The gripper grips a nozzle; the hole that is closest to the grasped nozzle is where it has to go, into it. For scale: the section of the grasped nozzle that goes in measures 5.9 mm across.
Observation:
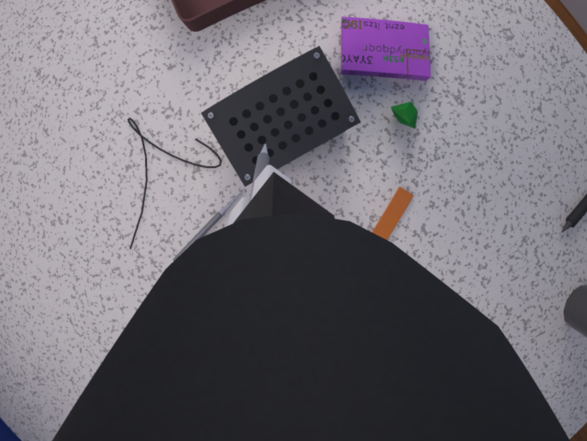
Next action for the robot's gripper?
Swing the nozzle's rear end 7.4 degrees toward the top of the picture, pivoting on its tip. Move the nozzle 3 mm to the left and 2 mm toward the top of the picture. Then slide it straight in.
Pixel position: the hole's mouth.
(261, 140)
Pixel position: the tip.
(265, 144)
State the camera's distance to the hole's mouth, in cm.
26.6 cm
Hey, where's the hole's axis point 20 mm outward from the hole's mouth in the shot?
(261, 143)
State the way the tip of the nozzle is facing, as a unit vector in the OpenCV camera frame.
[0.00, -0.38, 0.93]
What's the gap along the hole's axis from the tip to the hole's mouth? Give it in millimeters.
Unclear when looking along the axis: probably 5 to 33 mm. A side view would settle it.
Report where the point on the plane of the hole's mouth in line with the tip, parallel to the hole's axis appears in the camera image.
(265, 142)
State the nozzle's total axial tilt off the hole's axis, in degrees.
7.5 degrees
